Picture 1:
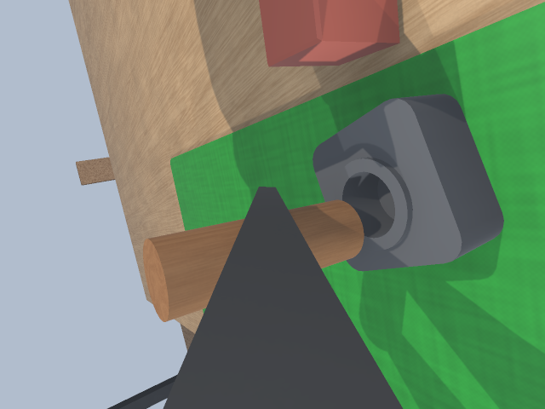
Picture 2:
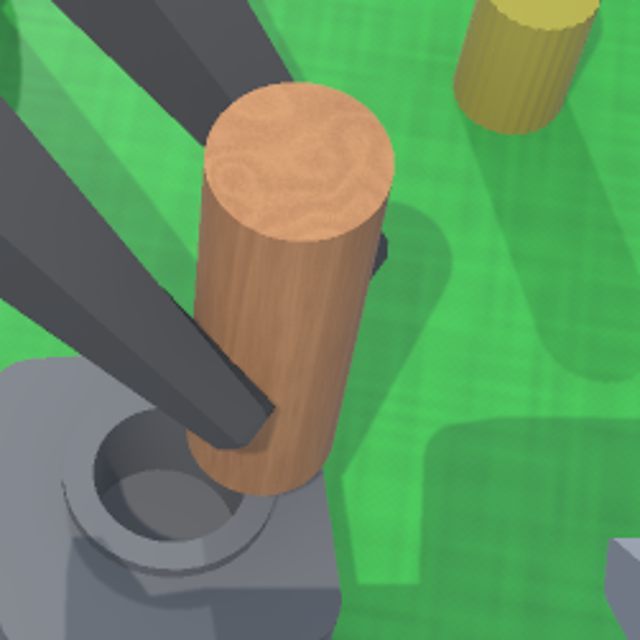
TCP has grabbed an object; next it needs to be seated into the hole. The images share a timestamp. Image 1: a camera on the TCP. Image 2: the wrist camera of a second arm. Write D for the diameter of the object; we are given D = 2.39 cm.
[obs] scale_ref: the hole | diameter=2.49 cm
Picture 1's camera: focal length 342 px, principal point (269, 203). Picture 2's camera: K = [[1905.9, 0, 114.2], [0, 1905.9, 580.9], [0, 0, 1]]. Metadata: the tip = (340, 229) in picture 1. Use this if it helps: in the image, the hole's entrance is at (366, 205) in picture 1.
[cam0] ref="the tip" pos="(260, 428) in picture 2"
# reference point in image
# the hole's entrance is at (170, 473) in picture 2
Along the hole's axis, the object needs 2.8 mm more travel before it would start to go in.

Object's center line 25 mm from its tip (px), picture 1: (290, 243)
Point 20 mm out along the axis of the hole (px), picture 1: (325, 218)
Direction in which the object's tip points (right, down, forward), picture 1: [0.83, -0.15, 0.54]
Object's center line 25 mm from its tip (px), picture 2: (271, 351)
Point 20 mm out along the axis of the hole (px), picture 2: (178, 408)
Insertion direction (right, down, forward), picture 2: [-0.04, 0.44, 0.90]
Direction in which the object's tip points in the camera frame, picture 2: [0.00, 0.38, 0.92]
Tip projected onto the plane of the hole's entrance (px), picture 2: (258, 437)
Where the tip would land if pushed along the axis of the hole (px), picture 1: (345, 227)

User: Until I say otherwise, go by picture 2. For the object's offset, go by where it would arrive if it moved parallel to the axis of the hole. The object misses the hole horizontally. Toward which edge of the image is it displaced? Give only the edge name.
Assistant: right

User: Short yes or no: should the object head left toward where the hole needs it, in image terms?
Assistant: Yes

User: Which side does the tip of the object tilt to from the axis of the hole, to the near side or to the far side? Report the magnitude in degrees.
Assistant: Far side, 4°

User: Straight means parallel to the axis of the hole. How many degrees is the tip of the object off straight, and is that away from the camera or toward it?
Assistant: 4°, away from the camera

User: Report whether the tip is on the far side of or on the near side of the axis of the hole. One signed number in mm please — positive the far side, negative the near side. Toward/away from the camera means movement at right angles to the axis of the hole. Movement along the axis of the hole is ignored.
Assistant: 9.4

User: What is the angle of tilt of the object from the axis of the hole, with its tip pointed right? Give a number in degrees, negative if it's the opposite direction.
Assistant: 2

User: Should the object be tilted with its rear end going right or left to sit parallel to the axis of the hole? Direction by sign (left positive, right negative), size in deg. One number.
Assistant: -2
